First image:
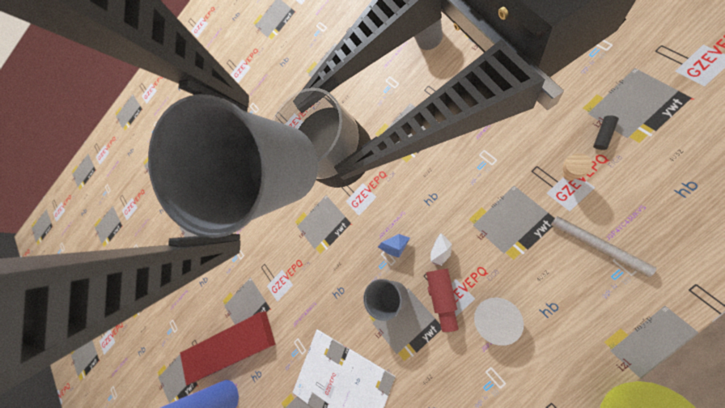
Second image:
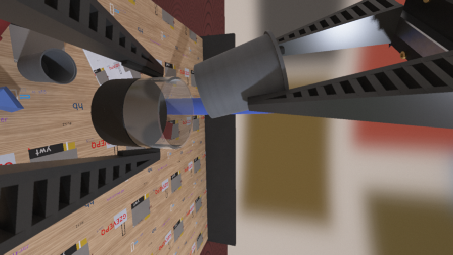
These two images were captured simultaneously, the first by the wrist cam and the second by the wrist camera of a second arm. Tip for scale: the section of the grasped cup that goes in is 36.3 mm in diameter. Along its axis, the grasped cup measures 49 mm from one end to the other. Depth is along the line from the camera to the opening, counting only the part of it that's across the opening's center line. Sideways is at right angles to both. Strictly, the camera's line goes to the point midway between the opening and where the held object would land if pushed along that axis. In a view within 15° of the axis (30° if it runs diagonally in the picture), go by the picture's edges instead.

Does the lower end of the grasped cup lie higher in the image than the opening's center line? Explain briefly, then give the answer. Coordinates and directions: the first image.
Leading end at [282, 164], opening at [303, 127]
Gap along the axis ≈ 9.6 mm
Pushed straight in, it lands at [294, 170]
Its miss has a component of 41.8 px toward the bottom of the picture
Scale that way ≈ 2.02 px/mm
Offset = 41.8 / 2.02 = 20.7 mm
So: no
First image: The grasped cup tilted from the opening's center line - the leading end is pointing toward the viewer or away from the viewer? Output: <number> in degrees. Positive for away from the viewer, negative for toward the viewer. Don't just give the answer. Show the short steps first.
Leading end at [282, 164]
30 mm back along its center line: [240, 166]
If it were straight, that would be at [234, 141]
The difference has a component of 14.4 px toward the viewer
At about 1.95 px/mm, that's 14.4 / 1.95 = 7.4 mm
Its rear end leans asin(7.4 / 30) = 14° that way, so its leading end points away from the viewer
So: 14
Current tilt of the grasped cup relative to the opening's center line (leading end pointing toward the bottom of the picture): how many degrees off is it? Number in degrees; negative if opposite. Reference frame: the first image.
-13
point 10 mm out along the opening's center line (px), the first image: [292, 119]
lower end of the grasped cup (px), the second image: [204, 92]
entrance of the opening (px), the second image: [178, 113]
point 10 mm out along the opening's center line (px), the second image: [194, 113]
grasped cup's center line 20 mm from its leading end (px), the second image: [233, 82]
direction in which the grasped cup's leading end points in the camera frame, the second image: [-0.95, 0.28, 0.13]
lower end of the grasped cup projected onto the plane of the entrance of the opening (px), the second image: [191, 92]
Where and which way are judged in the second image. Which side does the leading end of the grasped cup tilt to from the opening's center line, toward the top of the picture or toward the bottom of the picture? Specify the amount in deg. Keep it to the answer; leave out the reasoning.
down, 17°
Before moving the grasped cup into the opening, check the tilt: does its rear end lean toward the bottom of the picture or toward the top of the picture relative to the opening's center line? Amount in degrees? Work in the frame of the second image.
up, 17°
